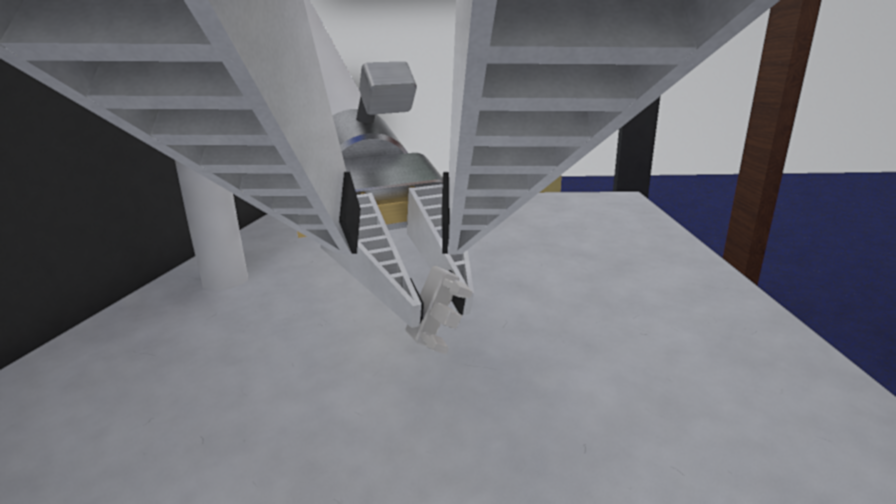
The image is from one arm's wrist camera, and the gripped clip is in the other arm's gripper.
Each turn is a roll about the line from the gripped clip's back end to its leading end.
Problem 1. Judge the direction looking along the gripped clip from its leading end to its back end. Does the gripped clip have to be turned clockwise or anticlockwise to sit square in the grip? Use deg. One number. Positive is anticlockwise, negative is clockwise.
31
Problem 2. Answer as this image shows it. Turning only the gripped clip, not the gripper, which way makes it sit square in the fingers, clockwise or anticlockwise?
anticlockwise
